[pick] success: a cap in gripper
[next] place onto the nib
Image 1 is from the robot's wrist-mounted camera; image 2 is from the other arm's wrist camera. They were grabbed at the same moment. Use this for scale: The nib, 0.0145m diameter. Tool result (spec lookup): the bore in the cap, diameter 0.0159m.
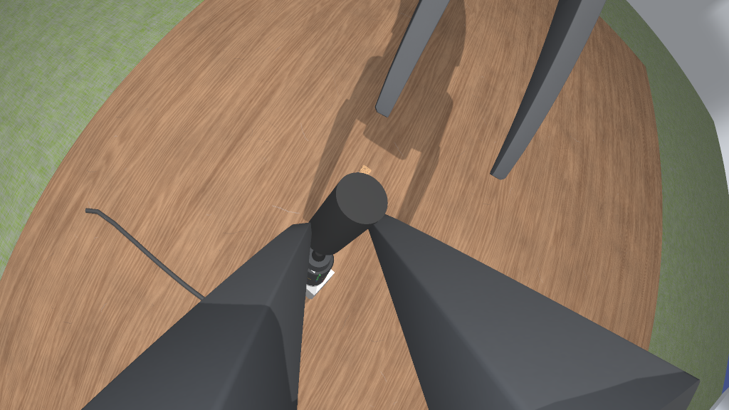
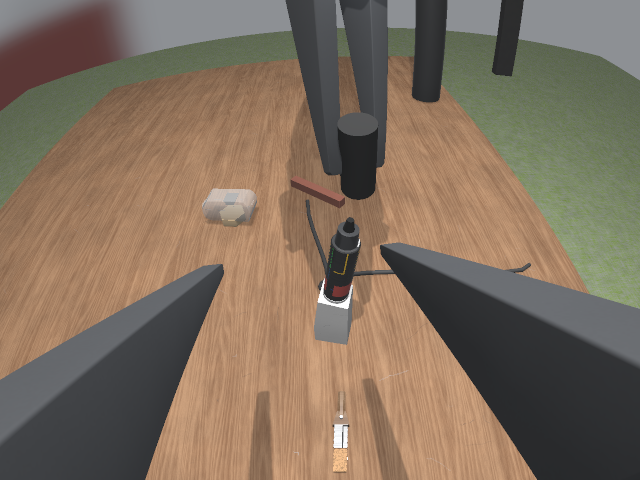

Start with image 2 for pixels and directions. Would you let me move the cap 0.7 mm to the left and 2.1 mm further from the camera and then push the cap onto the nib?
No. Tilt the cap's rear end 8° to the right and 10° further from the camera, pivoting on its leading end. Then make that move, and push it straight on.
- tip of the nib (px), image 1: (319, 252)
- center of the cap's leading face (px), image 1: (325, 234)
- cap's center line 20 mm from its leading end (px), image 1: (340, 219)
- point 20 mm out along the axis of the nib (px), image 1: (322, 242)
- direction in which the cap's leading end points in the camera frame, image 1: [-0.37, 0.37, 0.85]
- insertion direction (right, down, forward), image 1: [-0.17, 0.34, 0.92]
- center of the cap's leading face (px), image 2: (358, 187)
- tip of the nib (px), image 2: (350, 219)
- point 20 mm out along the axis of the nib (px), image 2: (355, 192)
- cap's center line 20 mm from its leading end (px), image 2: (358, 158)
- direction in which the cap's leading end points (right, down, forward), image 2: [0.08, 0.58, 0.81]
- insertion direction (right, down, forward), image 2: [-0.08, 0.69, 0.72]
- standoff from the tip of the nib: 25.5 mm
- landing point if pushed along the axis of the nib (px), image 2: (351, 222)
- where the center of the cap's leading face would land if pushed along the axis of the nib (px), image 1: (321, 248)

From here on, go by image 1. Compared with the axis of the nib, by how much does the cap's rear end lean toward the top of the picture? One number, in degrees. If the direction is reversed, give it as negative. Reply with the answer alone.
+3

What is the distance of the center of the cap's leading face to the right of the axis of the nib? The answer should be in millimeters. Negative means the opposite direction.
+0.8
